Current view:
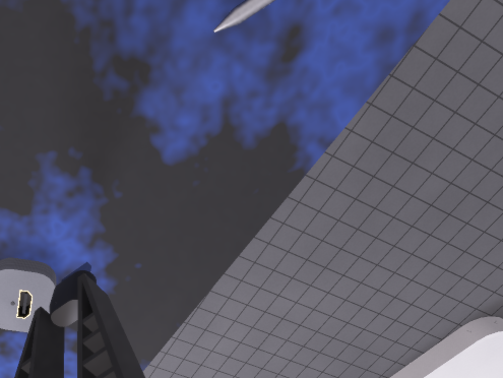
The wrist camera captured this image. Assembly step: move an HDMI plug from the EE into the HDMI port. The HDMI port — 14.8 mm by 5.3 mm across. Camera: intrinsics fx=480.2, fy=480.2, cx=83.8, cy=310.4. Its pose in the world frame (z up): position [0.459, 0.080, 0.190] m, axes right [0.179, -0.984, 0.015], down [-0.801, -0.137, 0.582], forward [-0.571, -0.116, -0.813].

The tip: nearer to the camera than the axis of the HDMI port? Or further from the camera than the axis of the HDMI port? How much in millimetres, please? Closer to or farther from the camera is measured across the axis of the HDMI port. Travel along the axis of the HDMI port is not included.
nearer, 26.5 mm

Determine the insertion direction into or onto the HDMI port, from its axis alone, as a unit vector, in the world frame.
[0.00, 0.00, -1.00]

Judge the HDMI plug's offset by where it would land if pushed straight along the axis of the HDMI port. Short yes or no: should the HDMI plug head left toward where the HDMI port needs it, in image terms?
Yes

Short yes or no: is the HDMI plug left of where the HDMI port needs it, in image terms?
No

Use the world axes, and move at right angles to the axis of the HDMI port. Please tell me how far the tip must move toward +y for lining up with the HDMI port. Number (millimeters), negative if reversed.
19.7

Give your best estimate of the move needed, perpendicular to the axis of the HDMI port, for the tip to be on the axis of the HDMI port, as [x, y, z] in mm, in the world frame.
[-28.0, 19.7, 0.0]

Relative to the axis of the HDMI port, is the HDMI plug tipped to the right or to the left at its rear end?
left

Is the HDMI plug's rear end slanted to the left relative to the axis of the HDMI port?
yes

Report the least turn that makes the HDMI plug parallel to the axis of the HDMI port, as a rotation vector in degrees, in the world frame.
[7, 3, 0]

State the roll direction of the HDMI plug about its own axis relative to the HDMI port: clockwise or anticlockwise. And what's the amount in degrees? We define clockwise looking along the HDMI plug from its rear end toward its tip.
clockwise, 38°

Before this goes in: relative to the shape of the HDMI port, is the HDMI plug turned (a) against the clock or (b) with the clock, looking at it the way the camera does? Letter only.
b
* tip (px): x=78, y=274
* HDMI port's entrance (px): x=24, y=304
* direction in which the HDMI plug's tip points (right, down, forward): [0.11, -0.60, 0.79]
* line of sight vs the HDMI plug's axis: 33°
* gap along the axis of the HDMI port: 13.1 mm
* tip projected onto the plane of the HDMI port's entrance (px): x=77, y=258
